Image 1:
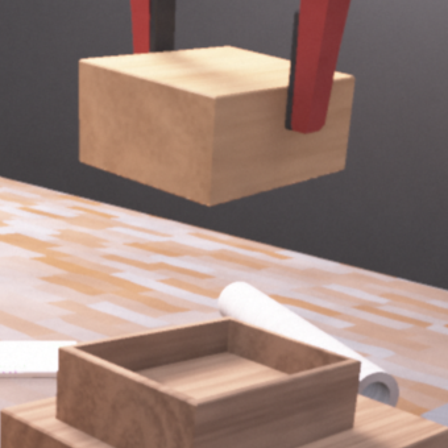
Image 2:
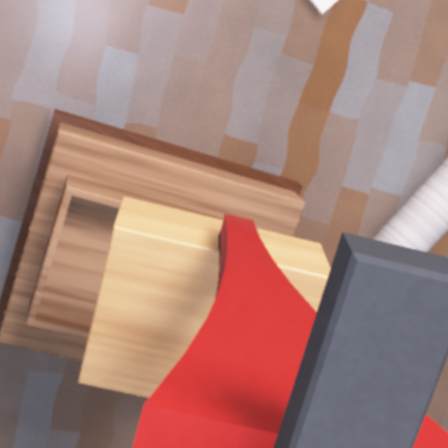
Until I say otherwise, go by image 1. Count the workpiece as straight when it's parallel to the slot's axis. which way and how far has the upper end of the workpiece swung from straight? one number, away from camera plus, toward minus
-9°

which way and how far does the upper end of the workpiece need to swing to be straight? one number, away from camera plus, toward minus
+9°

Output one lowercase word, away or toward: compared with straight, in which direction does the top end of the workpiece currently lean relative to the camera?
toward

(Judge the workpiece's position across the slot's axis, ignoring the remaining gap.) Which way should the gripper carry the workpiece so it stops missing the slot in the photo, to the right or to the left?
It should carry it to the right.

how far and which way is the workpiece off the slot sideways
3.4 mm left

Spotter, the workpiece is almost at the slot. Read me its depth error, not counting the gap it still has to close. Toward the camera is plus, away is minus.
-19.9 mm

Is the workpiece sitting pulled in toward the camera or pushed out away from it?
Pushed out away from the camera, 19.9 mm.
